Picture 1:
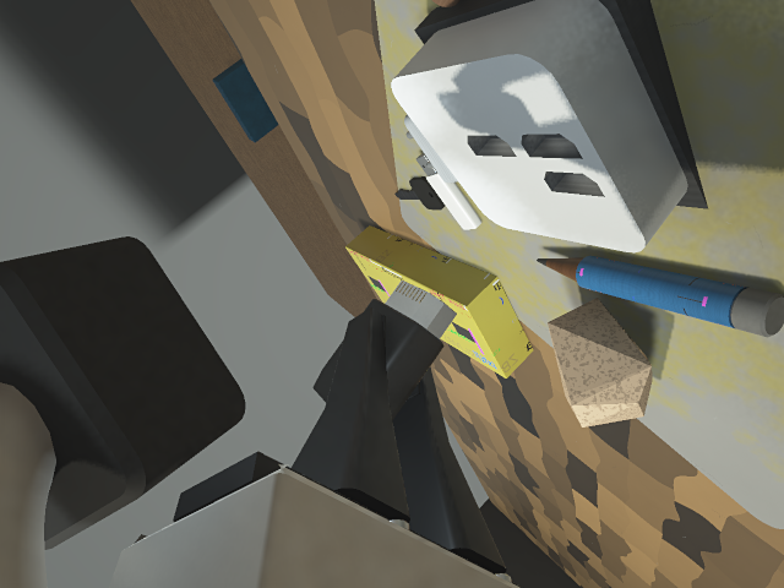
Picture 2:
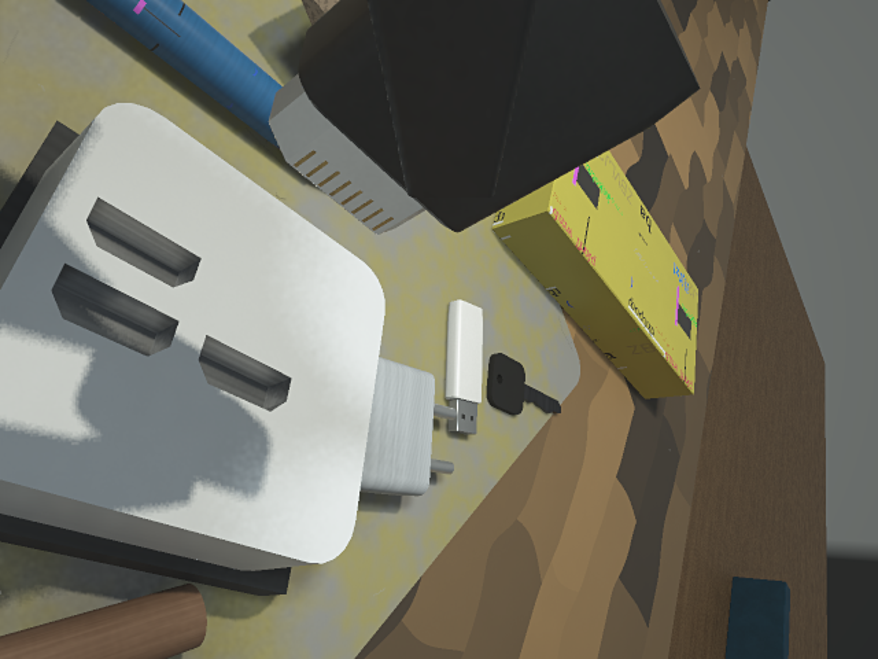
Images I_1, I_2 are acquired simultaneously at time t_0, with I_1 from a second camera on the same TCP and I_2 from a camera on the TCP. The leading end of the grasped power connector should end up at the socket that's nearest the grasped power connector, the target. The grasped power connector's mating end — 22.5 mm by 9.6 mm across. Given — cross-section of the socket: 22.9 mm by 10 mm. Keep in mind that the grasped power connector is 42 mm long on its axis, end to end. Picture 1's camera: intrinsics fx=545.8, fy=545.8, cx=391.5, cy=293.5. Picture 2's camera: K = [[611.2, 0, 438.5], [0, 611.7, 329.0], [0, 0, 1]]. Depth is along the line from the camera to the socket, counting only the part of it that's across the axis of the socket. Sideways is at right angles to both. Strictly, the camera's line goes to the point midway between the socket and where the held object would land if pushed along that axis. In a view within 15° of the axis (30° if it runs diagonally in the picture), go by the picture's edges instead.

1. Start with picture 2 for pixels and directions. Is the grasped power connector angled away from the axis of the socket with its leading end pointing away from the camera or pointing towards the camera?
towards
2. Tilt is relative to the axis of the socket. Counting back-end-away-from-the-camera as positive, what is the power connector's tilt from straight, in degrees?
5.4 degrees
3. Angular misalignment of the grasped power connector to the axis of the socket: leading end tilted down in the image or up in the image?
down
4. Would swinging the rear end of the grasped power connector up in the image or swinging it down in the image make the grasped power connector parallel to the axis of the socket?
down
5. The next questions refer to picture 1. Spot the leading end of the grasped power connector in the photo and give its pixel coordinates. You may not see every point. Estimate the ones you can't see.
(425, 294)
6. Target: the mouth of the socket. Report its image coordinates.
(547, 146)
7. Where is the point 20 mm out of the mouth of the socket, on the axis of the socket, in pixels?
(509, 193)
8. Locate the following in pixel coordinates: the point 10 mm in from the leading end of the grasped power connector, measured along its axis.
(406, 322)
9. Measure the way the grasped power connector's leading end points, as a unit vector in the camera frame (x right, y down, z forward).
[0.58, -0.81, 0.09]
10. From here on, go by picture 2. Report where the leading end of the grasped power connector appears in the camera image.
(336, 175)
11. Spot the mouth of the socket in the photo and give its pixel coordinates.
(116, 315)
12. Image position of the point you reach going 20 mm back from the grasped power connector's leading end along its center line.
(459, 90)
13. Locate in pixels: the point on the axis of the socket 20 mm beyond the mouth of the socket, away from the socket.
(172, 279)
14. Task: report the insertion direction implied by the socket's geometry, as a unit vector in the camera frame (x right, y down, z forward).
[-0.77, 0.29, 0.57]
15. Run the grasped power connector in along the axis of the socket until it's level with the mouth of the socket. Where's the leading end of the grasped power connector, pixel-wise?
(117, 316)
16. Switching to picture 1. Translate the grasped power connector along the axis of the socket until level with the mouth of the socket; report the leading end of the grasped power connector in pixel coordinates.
(547, 146)
